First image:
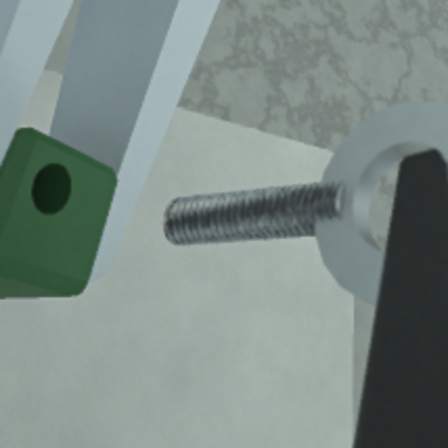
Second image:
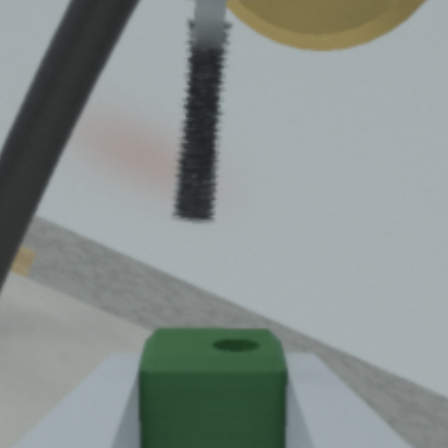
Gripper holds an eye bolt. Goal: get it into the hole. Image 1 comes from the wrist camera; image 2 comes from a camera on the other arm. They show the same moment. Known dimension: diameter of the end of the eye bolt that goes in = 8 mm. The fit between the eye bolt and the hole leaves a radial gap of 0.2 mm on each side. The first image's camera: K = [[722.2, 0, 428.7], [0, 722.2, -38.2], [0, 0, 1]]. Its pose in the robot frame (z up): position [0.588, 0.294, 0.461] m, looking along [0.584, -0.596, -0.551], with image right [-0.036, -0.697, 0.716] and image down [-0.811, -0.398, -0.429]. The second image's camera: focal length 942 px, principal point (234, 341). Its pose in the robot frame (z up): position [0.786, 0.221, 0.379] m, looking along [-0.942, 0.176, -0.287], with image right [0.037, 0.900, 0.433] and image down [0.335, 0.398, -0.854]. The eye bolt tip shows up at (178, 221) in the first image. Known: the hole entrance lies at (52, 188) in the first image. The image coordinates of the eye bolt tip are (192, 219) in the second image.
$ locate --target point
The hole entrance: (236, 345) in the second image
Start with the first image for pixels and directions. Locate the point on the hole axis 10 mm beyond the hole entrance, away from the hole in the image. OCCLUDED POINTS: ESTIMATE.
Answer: (100, 184)

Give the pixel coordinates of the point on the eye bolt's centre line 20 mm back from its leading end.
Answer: (279, 212)

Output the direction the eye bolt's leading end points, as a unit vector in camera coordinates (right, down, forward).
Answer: [-0.91, 0.20, 0.36]

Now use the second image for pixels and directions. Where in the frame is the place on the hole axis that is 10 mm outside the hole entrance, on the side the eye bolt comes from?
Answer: (236, 289)

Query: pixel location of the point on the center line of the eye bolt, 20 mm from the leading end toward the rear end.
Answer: (203, 101)

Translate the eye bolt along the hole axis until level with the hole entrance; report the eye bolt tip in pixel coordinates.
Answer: (193, 338)

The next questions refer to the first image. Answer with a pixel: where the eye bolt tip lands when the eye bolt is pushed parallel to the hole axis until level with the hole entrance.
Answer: (75, 228)

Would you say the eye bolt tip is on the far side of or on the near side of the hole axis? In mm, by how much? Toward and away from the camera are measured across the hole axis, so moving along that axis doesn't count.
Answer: 6 mm to the far side

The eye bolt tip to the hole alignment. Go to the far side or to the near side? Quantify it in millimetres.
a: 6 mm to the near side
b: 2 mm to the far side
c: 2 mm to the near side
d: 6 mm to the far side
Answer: a

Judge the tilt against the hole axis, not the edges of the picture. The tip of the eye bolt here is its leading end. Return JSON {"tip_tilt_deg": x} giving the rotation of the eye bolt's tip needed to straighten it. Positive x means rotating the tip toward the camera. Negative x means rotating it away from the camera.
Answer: {"tip_tilt_deg": 5}

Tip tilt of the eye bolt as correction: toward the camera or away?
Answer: As correction, the tip should be tilted 5° toward the camera.
